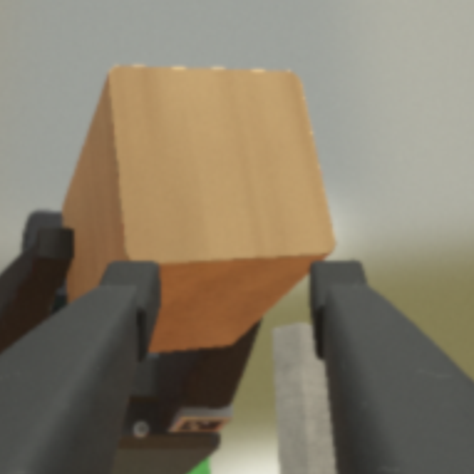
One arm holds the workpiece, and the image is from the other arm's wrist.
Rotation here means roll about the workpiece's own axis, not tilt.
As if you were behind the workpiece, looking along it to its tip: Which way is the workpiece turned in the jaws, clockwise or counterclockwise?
Clockwise
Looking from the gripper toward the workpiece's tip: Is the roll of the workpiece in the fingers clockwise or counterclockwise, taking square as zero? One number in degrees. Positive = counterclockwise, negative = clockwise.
-7
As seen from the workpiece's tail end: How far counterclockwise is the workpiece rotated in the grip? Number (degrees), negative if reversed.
-7
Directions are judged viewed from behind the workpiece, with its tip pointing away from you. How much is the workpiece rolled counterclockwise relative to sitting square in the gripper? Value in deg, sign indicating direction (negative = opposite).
-7
